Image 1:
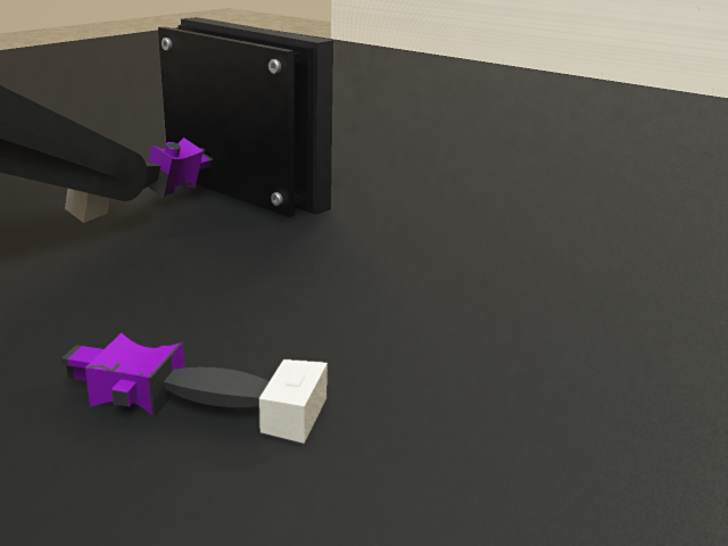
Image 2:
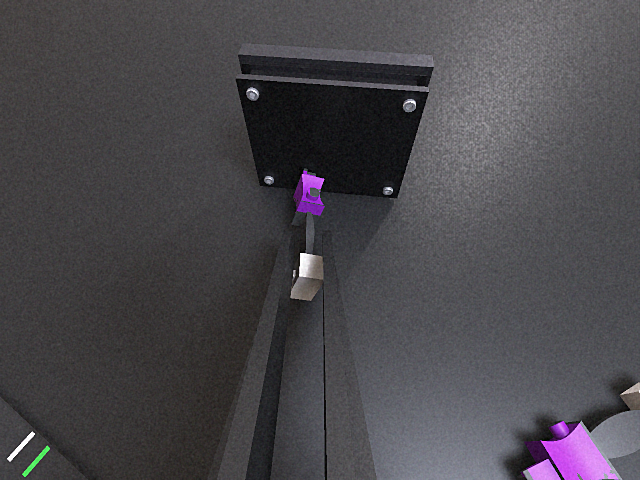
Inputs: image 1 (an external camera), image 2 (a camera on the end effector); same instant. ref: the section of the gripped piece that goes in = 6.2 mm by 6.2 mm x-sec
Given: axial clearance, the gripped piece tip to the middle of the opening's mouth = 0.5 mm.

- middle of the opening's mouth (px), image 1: (204, 155)
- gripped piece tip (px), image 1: (206, 158)
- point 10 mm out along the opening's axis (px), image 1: (183, 160)
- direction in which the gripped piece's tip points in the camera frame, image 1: [0.55, -0.29, 0.79]
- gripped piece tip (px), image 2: (308, 174)
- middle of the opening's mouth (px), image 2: (304, 171)
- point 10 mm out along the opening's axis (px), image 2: (301, 188)
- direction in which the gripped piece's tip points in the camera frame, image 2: [0.00, -0.82, 0.57]
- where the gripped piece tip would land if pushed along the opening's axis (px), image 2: (308, 173)
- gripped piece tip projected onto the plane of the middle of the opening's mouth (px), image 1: (207, 158)
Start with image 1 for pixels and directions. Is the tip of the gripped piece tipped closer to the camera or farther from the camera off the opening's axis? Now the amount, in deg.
7.4 degrees farther
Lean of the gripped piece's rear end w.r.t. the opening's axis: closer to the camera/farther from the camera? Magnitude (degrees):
7.4 degrees closer
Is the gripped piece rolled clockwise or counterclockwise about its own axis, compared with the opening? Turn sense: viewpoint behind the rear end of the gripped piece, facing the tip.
clockwise
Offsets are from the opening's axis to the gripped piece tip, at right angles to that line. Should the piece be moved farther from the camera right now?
Yes
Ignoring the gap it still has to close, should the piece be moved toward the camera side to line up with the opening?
No
